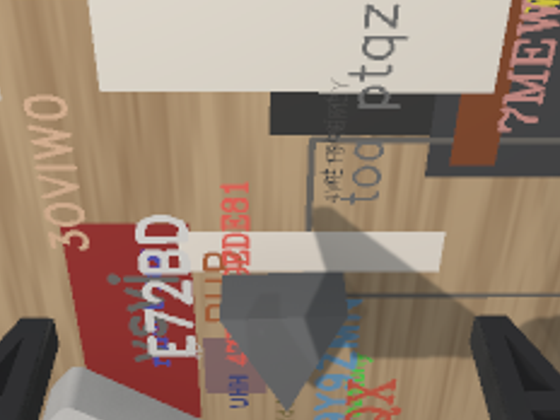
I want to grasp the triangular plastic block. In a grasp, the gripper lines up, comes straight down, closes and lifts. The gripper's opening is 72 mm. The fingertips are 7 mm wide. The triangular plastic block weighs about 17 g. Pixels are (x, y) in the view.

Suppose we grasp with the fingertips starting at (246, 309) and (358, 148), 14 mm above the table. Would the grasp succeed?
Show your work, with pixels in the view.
Way in: a finger hits the triangular plastic block at (236, 321).
Answer: No.
